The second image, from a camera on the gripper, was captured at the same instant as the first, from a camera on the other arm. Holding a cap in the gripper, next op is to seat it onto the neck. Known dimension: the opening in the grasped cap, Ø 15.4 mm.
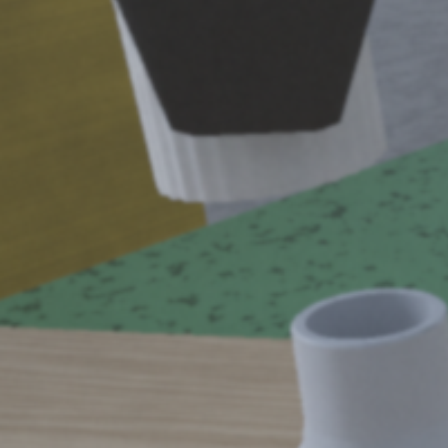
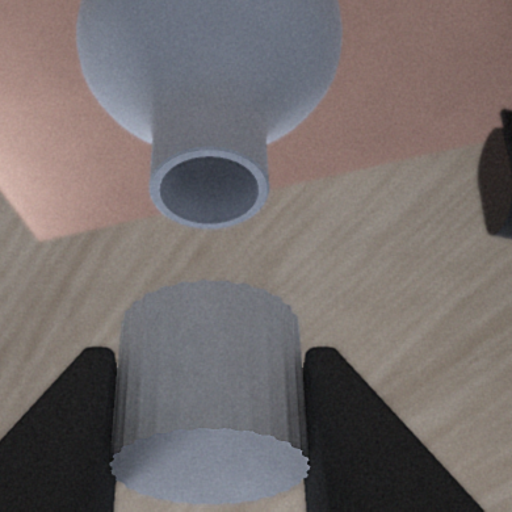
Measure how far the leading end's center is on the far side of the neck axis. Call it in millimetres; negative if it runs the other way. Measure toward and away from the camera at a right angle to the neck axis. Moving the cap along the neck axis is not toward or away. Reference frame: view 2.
6.9

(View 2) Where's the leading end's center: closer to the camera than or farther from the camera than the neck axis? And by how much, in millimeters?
6.9 mm farther

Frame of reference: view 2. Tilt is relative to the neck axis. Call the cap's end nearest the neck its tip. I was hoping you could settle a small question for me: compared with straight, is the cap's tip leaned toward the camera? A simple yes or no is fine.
Yes

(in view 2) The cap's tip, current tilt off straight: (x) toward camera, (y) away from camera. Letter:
x

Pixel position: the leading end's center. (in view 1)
[272, 164]

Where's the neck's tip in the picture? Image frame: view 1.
[369, 315]

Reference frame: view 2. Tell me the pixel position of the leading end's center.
[210, 329]

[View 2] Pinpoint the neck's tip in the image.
[209, 191]

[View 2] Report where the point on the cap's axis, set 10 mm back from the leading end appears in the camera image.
[209, 409]

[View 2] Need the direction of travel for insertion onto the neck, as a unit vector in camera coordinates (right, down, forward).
[0.00, -0.74, 0.68]

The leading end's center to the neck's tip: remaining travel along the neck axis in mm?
15.5 mm

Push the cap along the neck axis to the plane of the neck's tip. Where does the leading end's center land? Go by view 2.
[210, 227]

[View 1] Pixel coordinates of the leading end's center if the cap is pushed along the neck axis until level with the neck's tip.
[296, 325]
